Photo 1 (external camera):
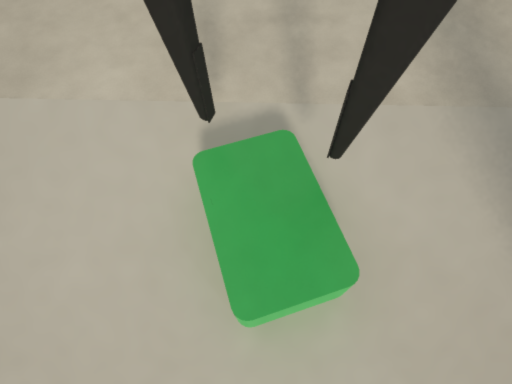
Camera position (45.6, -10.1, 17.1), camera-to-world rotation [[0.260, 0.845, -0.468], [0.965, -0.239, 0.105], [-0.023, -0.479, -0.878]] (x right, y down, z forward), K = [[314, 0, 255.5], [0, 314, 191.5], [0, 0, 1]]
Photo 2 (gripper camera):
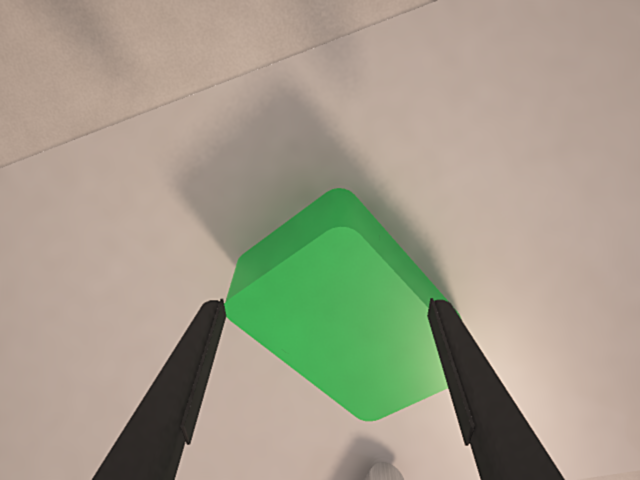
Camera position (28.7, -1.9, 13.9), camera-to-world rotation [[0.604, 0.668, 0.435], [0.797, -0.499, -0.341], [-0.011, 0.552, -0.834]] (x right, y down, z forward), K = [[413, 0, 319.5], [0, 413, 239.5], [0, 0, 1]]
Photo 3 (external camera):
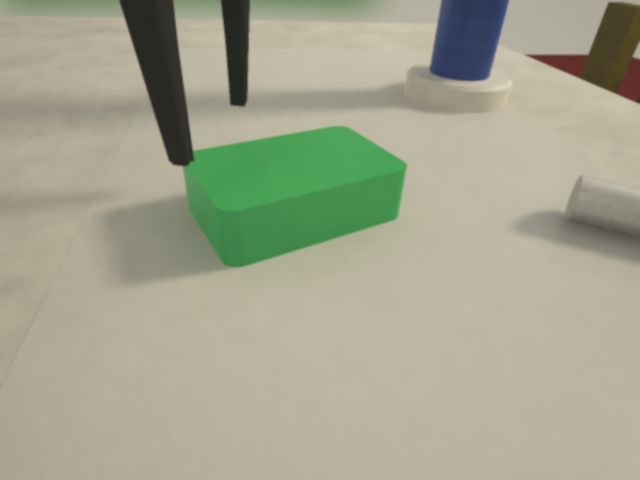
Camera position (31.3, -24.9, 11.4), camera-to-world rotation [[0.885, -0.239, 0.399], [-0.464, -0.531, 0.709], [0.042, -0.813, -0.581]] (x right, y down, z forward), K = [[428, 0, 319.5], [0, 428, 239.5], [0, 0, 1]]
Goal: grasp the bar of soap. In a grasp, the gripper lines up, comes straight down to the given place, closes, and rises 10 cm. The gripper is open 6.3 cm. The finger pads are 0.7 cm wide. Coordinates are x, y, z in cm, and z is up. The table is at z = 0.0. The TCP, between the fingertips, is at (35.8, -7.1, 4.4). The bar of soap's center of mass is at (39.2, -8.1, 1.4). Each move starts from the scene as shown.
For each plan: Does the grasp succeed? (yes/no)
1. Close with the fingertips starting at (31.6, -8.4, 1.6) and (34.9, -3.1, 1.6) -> no
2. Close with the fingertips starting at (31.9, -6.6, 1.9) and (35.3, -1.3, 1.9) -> no
